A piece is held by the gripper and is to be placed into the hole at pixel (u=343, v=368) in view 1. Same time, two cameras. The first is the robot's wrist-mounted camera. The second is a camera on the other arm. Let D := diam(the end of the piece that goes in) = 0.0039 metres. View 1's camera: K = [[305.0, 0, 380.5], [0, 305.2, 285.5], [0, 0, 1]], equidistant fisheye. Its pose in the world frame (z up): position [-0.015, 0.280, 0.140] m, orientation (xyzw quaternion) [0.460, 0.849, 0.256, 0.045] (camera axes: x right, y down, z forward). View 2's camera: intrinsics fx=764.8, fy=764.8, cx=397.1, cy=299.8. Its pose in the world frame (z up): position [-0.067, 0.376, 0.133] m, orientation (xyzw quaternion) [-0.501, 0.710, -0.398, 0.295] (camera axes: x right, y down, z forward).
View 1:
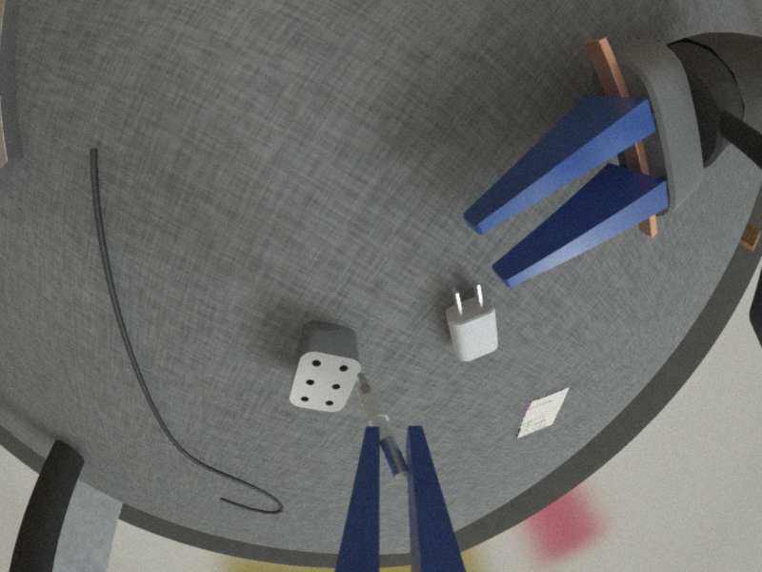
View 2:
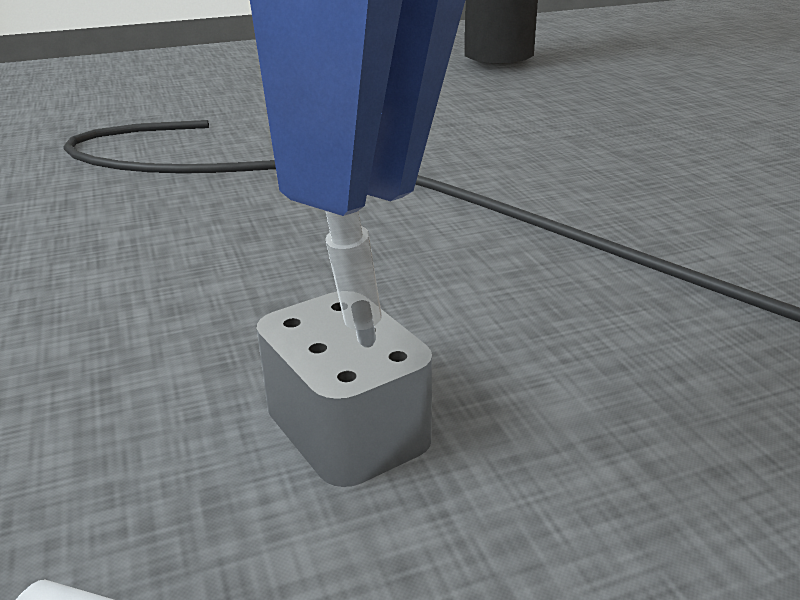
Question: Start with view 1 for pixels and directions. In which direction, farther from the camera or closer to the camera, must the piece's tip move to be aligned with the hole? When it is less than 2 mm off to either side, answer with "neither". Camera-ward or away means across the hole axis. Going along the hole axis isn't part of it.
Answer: farther

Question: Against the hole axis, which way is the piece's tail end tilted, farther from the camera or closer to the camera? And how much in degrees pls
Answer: 1° farther

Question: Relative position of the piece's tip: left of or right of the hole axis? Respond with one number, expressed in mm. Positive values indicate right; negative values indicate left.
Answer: 7

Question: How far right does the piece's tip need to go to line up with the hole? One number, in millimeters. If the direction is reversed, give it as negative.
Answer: -7

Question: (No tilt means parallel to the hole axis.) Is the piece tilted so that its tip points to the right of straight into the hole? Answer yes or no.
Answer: no
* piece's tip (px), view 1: [359, 374]
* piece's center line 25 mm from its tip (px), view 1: [377, 418]
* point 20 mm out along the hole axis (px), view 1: [346, 397]
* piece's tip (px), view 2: [367, 343]
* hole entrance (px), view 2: [346, 376]
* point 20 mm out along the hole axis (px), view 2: [342, 302]
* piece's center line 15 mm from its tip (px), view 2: [356, 285]
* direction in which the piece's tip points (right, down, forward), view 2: [0.12, 0.78, 0.61]
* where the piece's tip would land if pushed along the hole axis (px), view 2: [371, 410]
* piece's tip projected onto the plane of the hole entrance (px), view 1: [356, 348]

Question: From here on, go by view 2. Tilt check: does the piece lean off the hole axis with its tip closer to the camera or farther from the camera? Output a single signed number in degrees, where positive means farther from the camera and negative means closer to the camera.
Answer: 7
